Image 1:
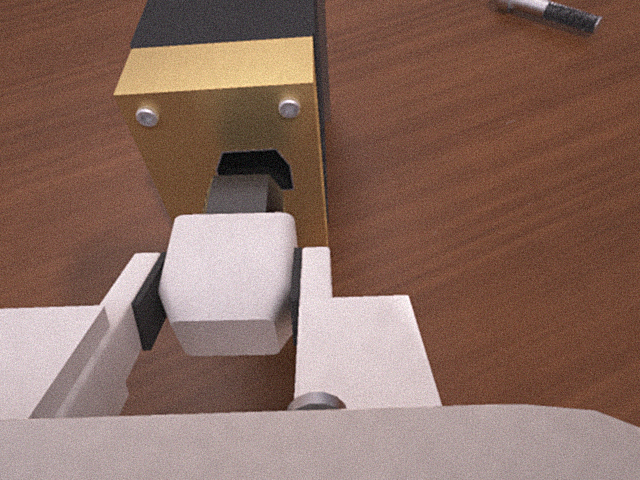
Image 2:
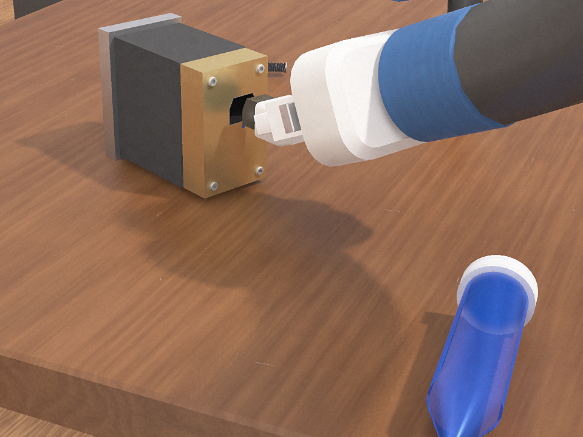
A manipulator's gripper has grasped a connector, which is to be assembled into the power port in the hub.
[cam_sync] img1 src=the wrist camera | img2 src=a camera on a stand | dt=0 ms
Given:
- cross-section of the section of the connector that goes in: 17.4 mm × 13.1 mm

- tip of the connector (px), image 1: [245, 195]
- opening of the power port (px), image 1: [254, 171]
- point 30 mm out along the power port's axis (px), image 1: [244, 272]
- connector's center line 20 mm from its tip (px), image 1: [236, 266]
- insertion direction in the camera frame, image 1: [-0.02, -0.79, 0.61]
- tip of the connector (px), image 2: [255, 108]
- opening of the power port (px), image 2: [243, 108]
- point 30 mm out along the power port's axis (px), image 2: [282, 125]
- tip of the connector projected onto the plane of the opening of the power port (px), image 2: [241, 103]
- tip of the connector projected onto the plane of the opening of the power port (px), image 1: [248, 163]
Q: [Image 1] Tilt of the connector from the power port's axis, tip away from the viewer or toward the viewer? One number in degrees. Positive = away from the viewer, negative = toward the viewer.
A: 1
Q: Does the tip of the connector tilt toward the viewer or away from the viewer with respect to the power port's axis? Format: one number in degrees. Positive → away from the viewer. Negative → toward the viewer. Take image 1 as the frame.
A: 1
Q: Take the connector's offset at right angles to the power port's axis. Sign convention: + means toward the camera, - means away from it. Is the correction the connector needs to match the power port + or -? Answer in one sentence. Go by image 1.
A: The correction is -.
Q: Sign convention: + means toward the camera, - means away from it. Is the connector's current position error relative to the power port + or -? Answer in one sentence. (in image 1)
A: The error is +.
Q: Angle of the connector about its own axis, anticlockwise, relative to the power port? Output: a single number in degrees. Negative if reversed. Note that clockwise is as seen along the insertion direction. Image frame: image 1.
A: -2
